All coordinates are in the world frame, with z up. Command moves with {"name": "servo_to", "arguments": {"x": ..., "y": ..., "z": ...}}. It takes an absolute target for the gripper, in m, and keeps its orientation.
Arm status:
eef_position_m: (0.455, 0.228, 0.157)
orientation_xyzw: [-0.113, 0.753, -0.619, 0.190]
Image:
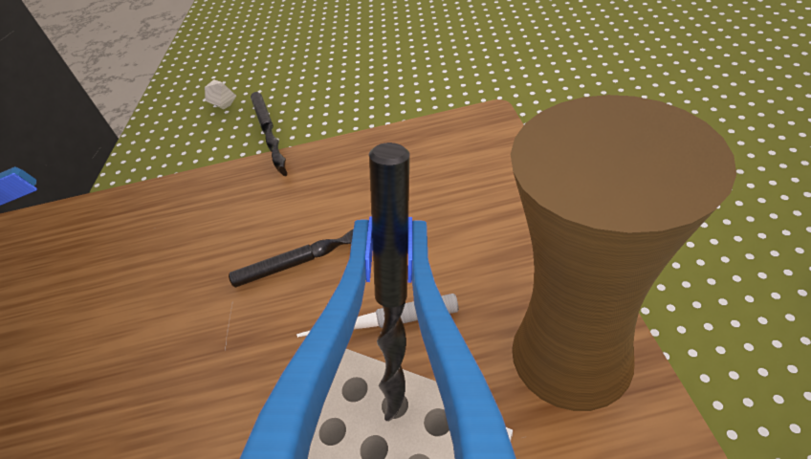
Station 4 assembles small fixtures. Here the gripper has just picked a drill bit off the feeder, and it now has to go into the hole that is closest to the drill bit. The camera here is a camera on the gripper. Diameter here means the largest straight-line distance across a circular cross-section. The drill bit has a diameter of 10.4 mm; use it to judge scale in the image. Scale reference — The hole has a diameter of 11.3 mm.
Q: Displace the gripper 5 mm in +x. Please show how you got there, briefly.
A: Now at (0.455, 0.228, 0.157)
Move by (0.005, 0.000, 0.000)
x: 0.455 + 0.005 = 0.460
y: 0.228 + 0.000 = 0.228
z: 0.157 + 0.000 = 0.157
Final answer: {"name": "servo_to", "arguments": {"x": 0.460, "y": 0.228, "z": 0.157}}
